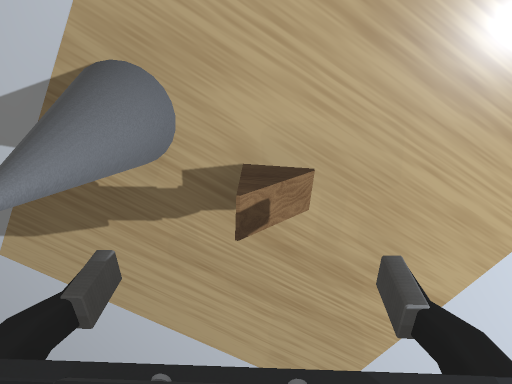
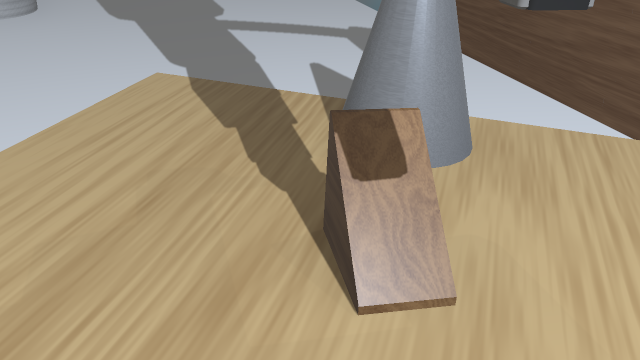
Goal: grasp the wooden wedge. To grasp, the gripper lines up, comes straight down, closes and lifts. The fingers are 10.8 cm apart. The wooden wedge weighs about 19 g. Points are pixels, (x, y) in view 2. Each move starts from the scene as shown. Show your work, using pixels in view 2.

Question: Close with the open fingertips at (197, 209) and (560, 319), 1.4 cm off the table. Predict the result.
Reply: Way in: clear.
The fingers overlap it by 0.3 cm from their tips.
They meet a corner or a slope.
That's too steep for friction to hold.
Answer: It slips out of the fingers as they lift.

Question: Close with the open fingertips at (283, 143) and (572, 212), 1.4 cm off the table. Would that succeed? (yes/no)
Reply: Way in: clear.
Between the pads: nothing. They close 0.6 cm to the side of it.
Answer: no

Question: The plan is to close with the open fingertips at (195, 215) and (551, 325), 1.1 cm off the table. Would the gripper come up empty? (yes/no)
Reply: Way in: clear.
The fingers overlap it by 0.8 cm from their tips.
They meet a corner or a slope.
That's too steep for friction to hold.
Answer: yes

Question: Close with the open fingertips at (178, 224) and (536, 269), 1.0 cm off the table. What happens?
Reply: Way in: clear.
The fingers overlap it by 1.9 cm from their tips.
Width at the pads: 3.0 cm
Once gripped, the pads press on it about 10° from head-on.
Weight: about 19 g
Center of mass: (381, 211), 1.3 cm horizontally from the middle of where it's gripped
The pads can hold that.
Answer: It's held firmly, and lifts cleanly.

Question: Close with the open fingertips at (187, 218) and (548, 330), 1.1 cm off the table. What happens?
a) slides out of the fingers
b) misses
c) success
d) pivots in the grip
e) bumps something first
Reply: Way in: clear.
The fingers overlap it by 0.5 cm from their tips.
They meet a corner or a slope.
That's too steep for friction to hold.
Answer: a
